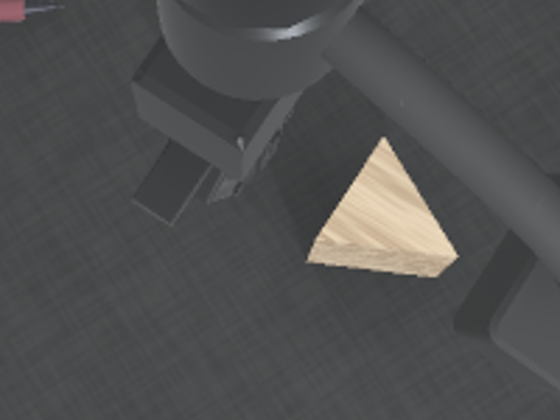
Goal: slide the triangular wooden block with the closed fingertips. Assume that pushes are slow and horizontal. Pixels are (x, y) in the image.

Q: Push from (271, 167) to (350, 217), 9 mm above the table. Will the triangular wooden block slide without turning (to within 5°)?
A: Yes
